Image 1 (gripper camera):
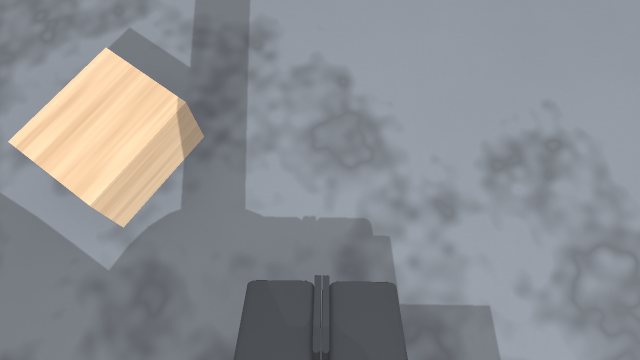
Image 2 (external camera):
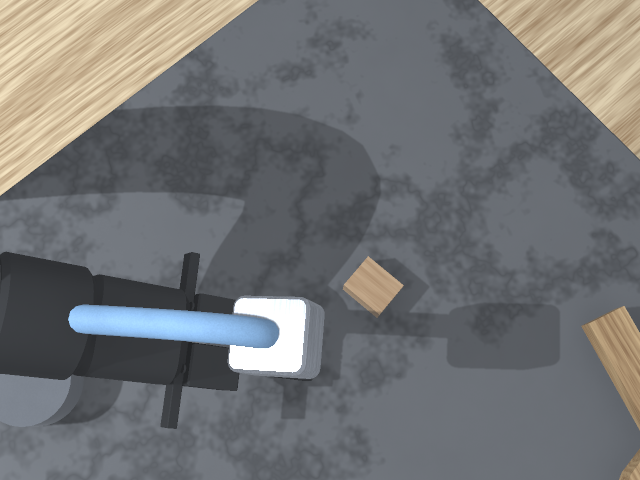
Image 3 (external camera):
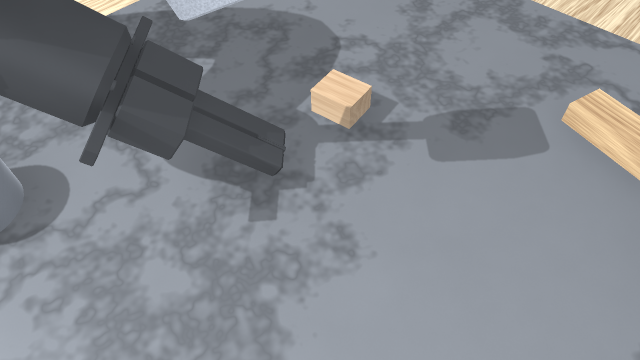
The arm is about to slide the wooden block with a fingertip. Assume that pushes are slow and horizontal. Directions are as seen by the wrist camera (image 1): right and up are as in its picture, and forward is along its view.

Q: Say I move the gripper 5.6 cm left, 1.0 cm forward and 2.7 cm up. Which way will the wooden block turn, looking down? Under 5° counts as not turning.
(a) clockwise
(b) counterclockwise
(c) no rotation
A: a

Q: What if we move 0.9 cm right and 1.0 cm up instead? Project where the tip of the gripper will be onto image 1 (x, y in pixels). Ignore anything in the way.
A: [368, 245]
